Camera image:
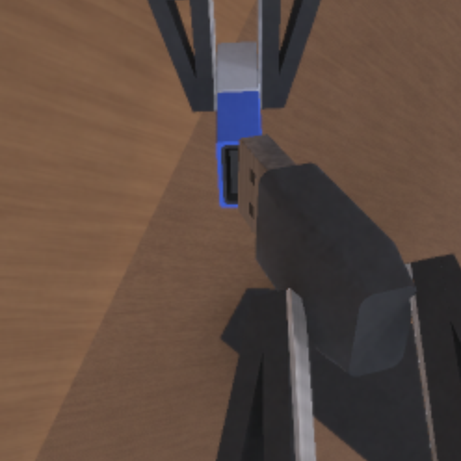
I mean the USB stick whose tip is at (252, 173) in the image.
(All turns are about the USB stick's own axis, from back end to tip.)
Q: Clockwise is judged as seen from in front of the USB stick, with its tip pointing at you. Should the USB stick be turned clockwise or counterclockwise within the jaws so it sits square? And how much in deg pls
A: clockwise, 30 deg
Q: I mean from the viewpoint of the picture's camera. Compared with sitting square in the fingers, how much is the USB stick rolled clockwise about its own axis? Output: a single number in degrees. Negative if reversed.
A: 30
